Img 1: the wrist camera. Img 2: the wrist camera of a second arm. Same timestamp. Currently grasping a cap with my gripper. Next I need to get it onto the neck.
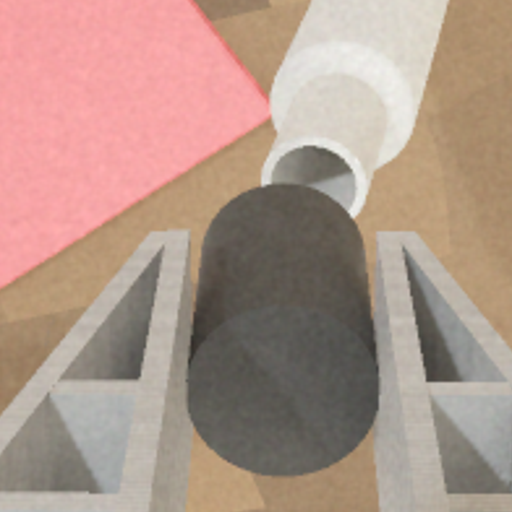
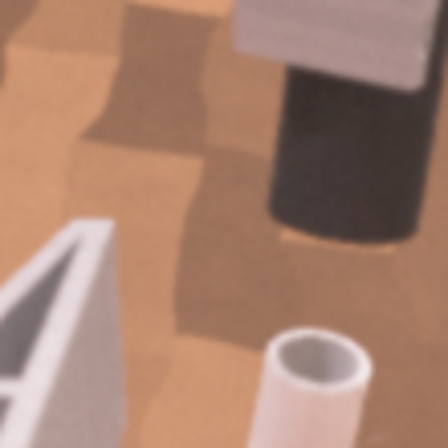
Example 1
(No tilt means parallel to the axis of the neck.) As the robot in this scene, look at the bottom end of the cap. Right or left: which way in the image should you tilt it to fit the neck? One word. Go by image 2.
left

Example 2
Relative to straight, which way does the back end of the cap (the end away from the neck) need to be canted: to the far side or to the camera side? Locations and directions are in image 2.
Camera side

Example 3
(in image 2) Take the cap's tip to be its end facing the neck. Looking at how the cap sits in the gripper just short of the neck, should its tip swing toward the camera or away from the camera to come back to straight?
Its tip should swing 11° away from the camera.

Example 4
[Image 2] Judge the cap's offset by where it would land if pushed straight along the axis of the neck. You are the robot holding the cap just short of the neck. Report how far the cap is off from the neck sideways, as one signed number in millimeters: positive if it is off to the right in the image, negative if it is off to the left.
-0.7 mm

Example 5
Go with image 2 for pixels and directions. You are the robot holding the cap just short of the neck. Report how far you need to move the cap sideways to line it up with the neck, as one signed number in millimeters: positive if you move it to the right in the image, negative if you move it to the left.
+0.7 mm
